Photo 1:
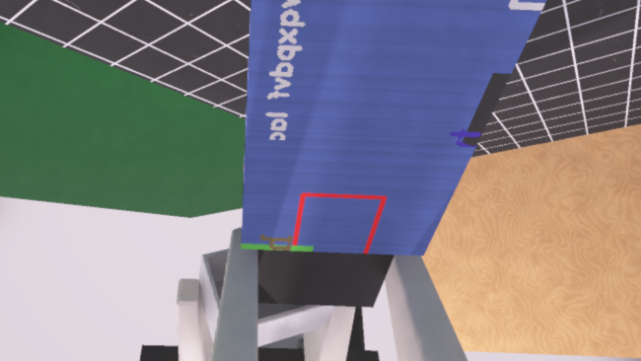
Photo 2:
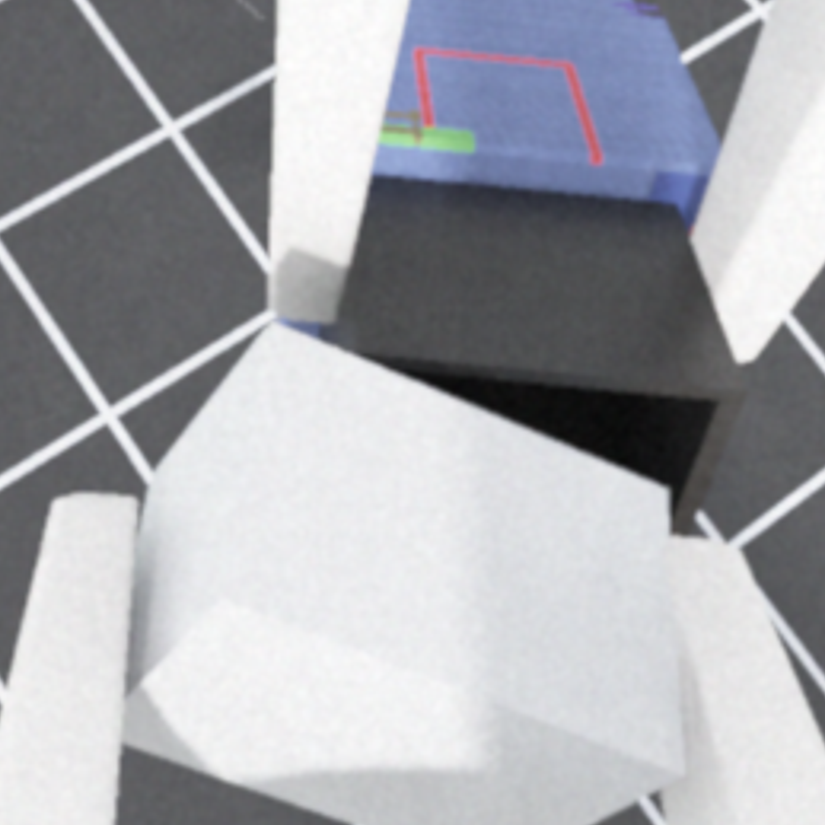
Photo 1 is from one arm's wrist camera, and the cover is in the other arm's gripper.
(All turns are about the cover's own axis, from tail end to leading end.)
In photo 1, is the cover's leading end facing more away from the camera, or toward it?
toward

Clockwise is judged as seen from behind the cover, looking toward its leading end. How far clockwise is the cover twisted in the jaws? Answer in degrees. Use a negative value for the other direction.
19

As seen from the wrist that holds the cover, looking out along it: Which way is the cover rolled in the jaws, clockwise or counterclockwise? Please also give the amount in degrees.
clockwise, 19°

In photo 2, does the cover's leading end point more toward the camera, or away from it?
away

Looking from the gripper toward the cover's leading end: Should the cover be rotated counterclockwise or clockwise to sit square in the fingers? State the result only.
counterclockwise
